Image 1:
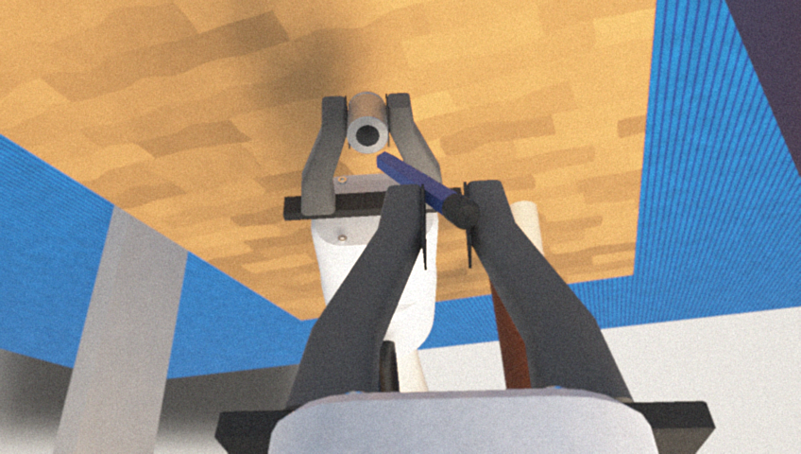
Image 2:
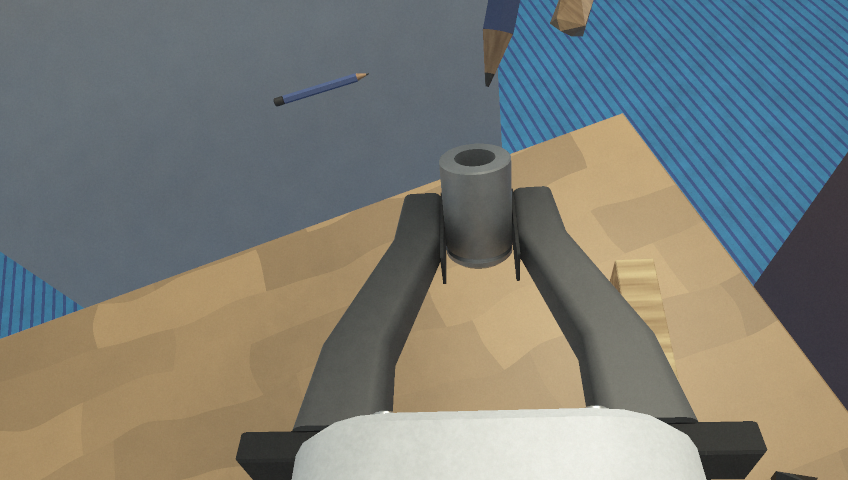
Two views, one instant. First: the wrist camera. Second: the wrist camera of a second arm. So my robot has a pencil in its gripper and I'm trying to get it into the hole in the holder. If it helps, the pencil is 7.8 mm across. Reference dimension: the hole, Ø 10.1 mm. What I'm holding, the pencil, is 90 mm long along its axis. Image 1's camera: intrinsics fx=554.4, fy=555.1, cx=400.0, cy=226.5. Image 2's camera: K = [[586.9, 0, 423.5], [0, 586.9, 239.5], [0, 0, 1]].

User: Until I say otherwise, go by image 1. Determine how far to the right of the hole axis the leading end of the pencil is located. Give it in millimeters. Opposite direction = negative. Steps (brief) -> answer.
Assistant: Leading end at (377, 156), hole at (367, 135)
Gap along the axis ≈ 17.4 mm
Pushed straight in, it lands at (376, 135)
Its miss has a component of 8.6 px right
Scale that way ≈ 2.36 px/mm
Offset = 8.6 / 2.36 = 3.6 mm
=> 3.6
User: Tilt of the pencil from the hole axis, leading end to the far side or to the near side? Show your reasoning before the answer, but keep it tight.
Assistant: Leading end at (377, 156)
50 mm back along its center line: (416, 182)
If it were straight, that would be at (381, 231)
The difference has a component of 40.6 px to the near side
At about 2.58 px/mm, that's 40.6 / 2.58 = 15.7 mm
Its tail end leans asin(15.7 / 50) = 18° that way, so its leading end points to the far side
=> far side
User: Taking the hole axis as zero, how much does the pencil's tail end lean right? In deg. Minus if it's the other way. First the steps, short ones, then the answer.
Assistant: Leading end at (377, 156)
50 mm back along its center line: (416, 182)
If it were straight, that would be at (381, 231)
The difference has a component of 36.8 px right
At about 3.11 px/mm, that's 36.8 / 3.11 = 11.8 mm
Its tail end leans asin(11.8 / 50) = 14° that way, so its leading end points left
=> 14
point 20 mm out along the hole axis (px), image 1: (368, 159)
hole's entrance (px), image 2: (474, 157)
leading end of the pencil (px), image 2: (487, 86)
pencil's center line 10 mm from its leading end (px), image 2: (496, 40)
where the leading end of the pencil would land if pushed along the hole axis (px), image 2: (489, 156)
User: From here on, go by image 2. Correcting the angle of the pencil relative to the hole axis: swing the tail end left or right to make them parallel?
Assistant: left
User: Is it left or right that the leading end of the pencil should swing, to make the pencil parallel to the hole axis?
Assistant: right
